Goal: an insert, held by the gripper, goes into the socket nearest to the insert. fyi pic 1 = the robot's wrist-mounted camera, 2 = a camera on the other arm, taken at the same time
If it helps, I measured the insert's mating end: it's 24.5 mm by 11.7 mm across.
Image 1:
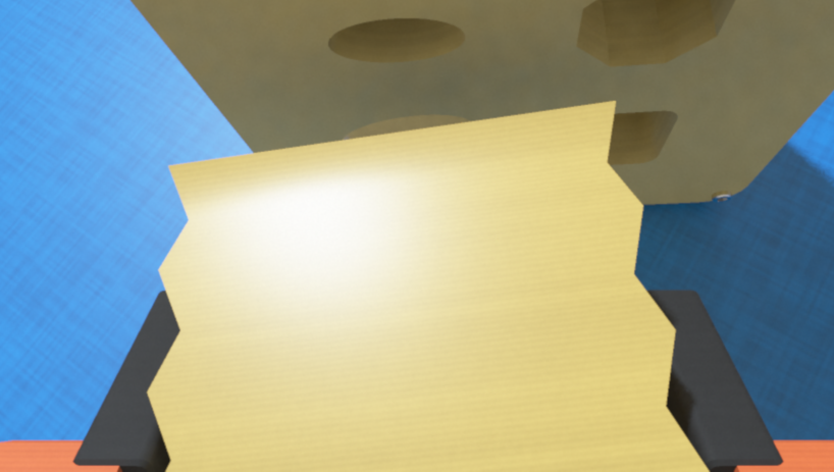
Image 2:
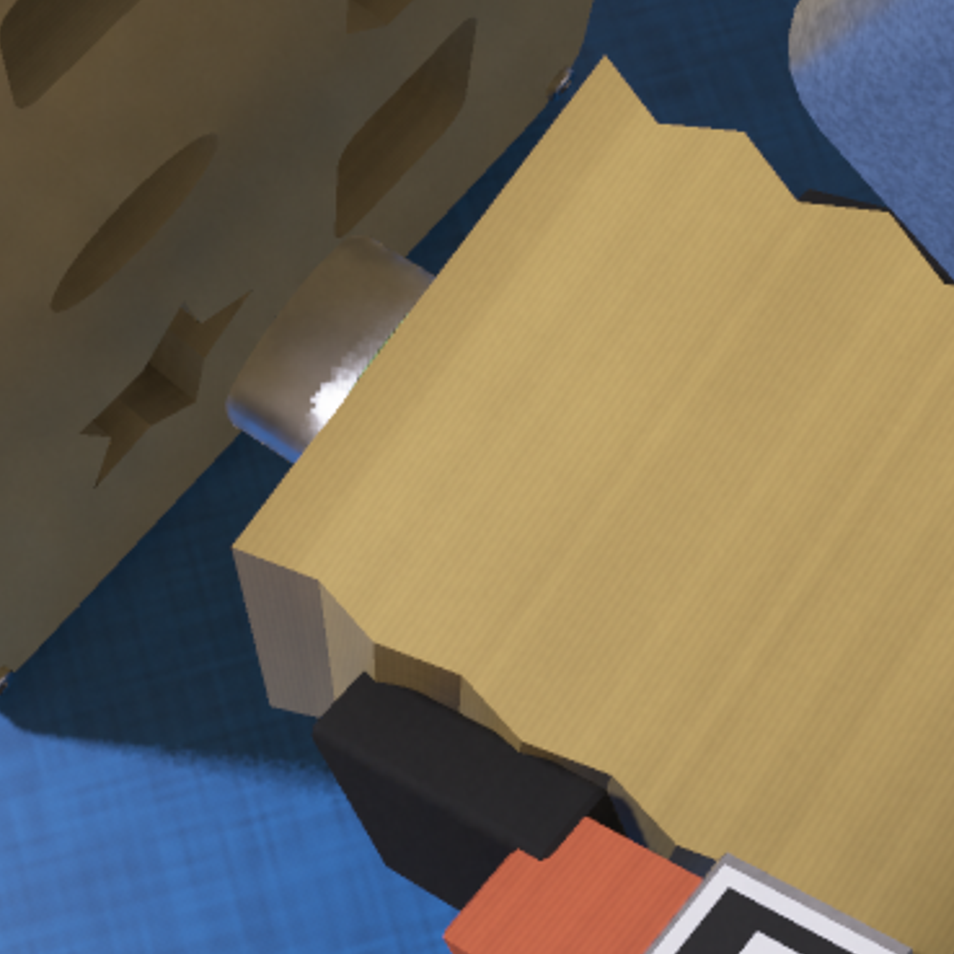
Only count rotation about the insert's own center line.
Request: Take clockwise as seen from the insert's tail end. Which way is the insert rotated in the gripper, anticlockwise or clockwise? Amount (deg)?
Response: 7° anticlockwise
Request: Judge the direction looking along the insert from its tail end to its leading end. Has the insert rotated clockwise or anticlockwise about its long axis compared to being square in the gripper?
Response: Anticlockwise
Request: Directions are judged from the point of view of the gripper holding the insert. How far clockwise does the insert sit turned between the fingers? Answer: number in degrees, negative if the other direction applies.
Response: -7
